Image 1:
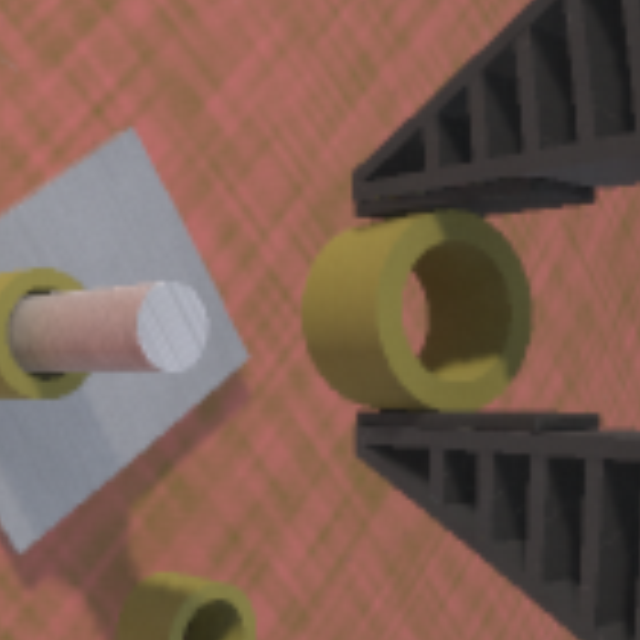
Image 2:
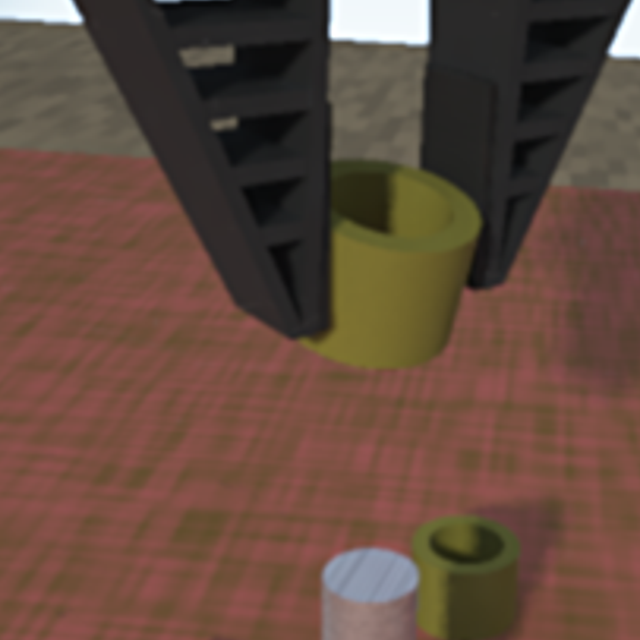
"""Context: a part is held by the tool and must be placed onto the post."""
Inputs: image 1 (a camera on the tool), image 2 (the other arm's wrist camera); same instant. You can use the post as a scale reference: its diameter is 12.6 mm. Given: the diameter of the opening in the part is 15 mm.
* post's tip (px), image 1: [173, 326]
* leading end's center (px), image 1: [377, 315]
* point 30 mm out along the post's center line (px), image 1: [328, 318]
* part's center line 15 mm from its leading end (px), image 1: [452, 311]
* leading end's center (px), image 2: [364, 318]
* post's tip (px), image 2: [371, 574]
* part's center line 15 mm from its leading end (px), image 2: [388, 211]
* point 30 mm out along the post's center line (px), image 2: [375, 369]
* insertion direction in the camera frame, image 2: [-0.05, 0.91, 0.41]
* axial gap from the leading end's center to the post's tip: 36.0 mm
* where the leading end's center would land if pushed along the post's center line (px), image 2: [360, 568]
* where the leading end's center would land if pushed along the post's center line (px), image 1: [184, 325]

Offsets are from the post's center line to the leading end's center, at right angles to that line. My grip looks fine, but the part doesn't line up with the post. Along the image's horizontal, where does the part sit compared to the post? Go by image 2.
To the left of it.

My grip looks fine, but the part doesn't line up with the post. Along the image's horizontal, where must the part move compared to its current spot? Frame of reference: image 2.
To the right of it.

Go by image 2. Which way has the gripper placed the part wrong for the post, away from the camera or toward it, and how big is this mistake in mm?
Away from the camera, 1.5 mm.

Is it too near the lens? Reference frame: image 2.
No

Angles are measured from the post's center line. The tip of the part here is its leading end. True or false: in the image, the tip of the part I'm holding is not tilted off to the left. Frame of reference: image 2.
False

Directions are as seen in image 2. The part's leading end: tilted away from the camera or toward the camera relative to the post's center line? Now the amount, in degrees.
away, 11°

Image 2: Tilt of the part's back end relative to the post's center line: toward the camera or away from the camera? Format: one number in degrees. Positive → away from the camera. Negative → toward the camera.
-11
